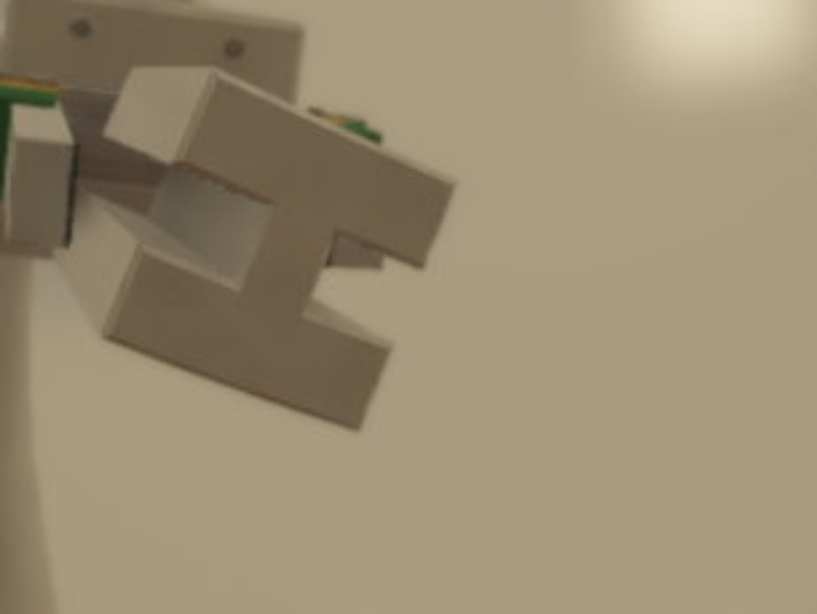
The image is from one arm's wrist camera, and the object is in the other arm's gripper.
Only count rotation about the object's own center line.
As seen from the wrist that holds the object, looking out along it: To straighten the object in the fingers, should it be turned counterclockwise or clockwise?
clockwise

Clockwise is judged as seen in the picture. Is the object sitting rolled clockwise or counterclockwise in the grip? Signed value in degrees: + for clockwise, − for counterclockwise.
+19

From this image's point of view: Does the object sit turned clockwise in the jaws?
yes

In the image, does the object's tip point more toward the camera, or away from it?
toward
